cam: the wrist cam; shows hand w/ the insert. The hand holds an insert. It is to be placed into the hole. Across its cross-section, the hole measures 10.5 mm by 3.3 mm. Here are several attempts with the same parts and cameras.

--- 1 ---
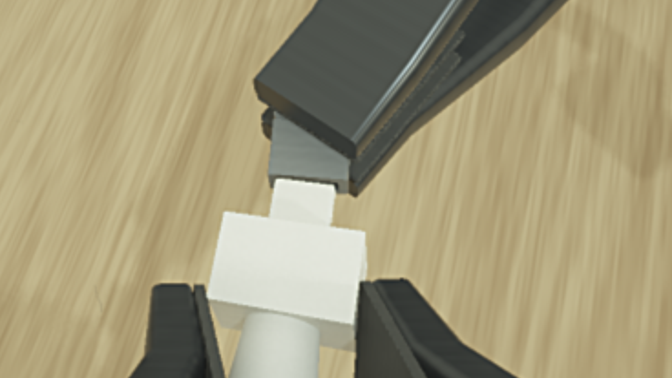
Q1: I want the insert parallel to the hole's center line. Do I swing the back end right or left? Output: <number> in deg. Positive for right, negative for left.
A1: 4
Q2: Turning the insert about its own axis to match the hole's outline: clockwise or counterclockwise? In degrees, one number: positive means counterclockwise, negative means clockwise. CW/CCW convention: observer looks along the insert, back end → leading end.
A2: -1
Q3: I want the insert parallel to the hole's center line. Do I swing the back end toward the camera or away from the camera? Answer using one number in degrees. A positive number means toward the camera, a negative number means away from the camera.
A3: 0
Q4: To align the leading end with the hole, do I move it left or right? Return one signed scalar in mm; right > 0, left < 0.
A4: 0.3
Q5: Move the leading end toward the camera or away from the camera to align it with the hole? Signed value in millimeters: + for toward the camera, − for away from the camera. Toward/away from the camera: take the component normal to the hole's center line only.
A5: -3.2
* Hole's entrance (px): [307, 184]
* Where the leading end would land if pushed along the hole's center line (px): [306, 176]

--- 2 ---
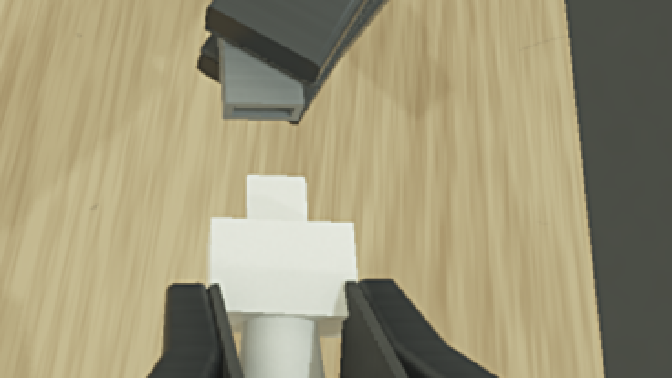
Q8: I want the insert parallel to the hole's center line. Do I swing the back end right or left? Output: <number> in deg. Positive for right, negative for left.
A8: 3
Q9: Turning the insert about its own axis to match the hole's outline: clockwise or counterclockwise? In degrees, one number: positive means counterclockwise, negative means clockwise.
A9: -3
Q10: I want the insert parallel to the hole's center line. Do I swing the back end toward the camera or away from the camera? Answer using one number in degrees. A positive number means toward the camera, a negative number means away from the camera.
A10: 2
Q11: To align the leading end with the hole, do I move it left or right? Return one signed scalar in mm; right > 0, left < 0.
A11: -1.2
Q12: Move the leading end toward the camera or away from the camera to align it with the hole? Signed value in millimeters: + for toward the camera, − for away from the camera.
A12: 3.5
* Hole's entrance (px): [262, 112]
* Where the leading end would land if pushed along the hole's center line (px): [270, 120]

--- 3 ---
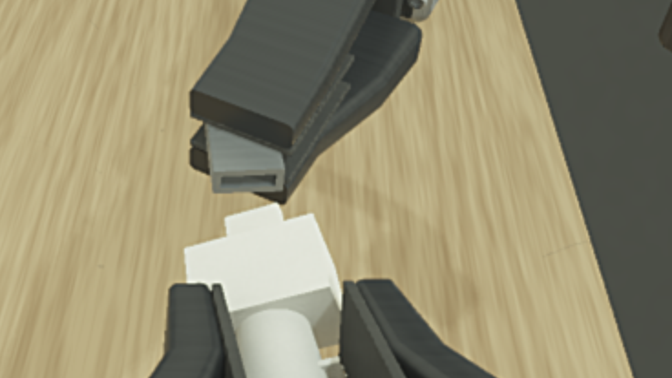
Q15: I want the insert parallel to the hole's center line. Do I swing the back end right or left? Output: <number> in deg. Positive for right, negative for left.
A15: -1
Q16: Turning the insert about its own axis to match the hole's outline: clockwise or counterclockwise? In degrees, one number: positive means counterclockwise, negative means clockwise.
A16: -19
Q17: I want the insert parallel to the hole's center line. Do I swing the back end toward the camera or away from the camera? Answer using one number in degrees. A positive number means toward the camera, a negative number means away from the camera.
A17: -2
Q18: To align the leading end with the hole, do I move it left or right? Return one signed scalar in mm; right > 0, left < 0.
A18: 0.1
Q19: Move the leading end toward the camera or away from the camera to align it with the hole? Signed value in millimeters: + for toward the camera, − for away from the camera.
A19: -2.6
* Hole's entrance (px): [248, 181]
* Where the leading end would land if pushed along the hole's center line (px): [246, 172]

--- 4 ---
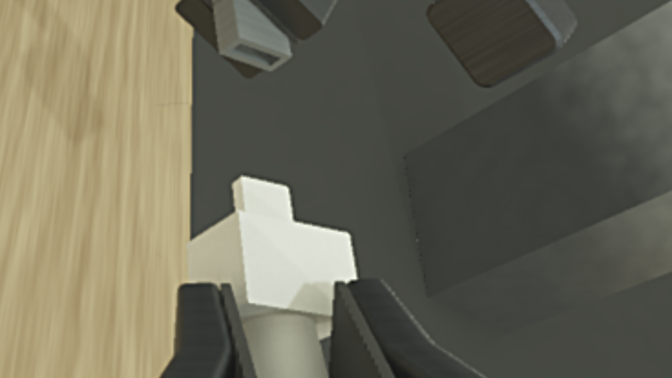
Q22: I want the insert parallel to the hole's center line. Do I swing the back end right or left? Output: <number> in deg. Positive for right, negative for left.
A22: 2
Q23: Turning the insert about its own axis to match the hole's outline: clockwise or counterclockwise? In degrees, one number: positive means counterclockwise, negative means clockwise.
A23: -5
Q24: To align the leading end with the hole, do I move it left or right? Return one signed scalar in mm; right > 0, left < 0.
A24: 2.7
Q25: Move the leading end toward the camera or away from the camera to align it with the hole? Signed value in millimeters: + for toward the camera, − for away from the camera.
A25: -3.9
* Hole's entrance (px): [255, 55]
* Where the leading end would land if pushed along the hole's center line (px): [239, 46]

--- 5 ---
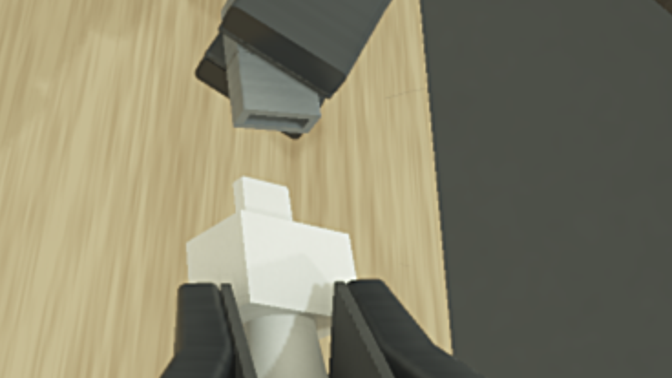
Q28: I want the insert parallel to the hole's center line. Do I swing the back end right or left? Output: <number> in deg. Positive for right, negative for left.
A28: 0
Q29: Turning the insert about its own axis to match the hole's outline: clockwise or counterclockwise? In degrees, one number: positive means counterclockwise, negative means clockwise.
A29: 18
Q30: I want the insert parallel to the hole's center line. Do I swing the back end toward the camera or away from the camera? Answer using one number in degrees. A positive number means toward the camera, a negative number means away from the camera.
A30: 0
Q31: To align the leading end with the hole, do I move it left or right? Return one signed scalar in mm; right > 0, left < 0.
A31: 4.1
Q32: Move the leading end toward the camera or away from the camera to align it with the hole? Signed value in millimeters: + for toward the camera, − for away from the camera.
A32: 11.5
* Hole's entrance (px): [276, 121]
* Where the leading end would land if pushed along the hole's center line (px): [256, 155]

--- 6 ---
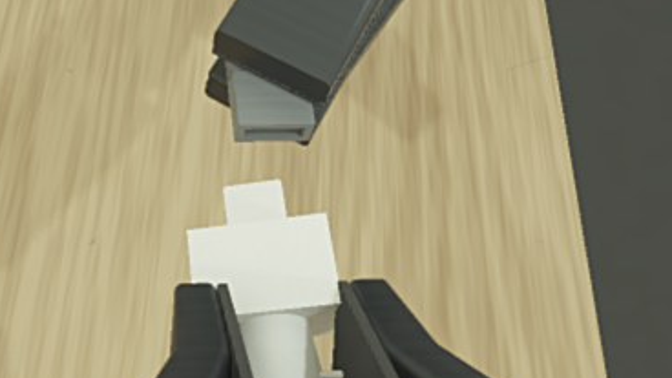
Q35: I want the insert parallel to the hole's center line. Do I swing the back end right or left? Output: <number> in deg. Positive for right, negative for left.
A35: -1
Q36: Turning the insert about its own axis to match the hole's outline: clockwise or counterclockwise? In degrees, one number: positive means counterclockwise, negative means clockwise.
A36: -13
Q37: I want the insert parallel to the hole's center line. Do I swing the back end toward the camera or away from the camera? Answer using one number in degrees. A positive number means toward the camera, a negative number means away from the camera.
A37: -1
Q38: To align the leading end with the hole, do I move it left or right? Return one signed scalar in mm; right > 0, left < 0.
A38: 4.8
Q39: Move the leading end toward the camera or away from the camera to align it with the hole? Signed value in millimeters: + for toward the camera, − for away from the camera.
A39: 2.9
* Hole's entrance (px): [274, 133]
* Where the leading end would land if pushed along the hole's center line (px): [247, 143]

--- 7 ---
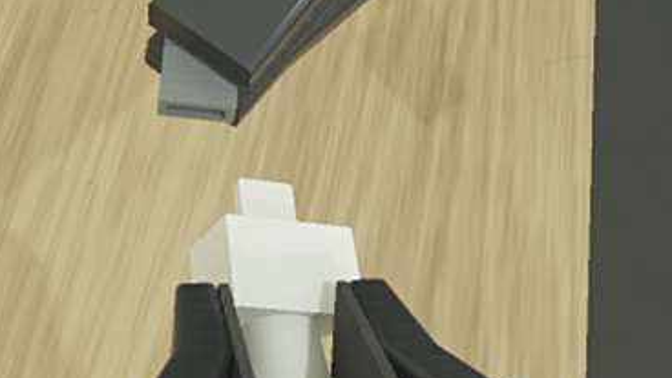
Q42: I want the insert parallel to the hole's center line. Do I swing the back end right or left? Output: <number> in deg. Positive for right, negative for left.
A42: -8
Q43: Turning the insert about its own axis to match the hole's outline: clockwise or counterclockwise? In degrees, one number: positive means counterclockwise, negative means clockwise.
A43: 18
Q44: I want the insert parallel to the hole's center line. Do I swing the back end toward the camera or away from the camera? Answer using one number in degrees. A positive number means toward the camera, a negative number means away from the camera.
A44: -3
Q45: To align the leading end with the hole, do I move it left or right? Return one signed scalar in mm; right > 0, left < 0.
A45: -12.1
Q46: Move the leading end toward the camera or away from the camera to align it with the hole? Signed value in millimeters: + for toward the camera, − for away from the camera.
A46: 5.7
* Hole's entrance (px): [195, 111]
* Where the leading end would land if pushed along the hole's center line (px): [264, 130]
